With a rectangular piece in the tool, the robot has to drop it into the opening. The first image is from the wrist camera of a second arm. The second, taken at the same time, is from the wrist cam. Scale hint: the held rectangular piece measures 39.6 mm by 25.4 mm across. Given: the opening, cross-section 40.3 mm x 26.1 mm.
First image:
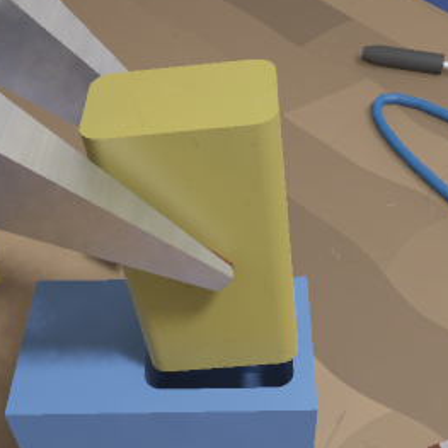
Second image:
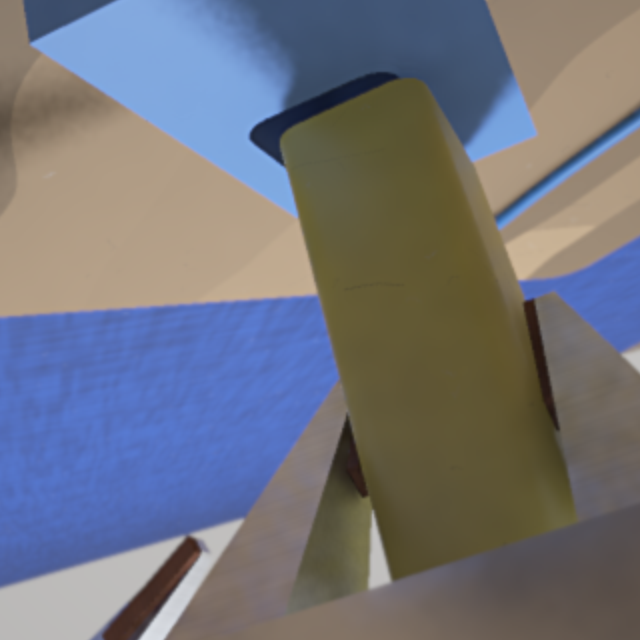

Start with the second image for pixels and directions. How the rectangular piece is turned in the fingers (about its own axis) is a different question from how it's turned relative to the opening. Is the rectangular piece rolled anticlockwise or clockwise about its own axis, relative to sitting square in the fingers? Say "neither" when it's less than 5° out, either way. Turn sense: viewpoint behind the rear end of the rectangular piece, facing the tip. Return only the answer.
neither
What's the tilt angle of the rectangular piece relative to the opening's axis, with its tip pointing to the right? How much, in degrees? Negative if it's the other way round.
0.2
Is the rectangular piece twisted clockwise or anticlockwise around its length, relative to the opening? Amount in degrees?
0.0°
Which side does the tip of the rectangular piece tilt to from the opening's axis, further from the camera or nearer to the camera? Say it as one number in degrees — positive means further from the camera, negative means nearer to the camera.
5.3
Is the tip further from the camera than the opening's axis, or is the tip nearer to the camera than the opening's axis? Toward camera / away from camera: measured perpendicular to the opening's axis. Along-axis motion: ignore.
Further
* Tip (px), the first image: (224, 332)
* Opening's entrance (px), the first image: (219, 351)
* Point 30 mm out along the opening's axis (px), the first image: (213, 270)
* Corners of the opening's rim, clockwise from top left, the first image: (149, 318), (290, 316), (294, 387), (142, 389)
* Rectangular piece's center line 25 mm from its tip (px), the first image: (211, 263)
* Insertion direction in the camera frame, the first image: [0.00, 0.62, 0.79]
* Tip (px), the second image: (386, 158)
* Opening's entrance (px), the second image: (358, 145)
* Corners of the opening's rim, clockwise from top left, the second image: (236, 131), (390, 63), (454, 156), (335, 206)
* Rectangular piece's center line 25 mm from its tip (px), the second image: (427, 286)
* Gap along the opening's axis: 0.0036 m
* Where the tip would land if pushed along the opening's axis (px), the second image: (380, 140)
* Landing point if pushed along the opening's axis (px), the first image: (225, 341)
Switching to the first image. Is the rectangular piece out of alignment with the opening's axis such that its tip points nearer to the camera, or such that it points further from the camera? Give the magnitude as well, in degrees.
1.3° nearer
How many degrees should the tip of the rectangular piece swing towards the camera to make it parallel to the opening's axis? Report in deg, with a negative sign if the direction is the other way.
-1.3
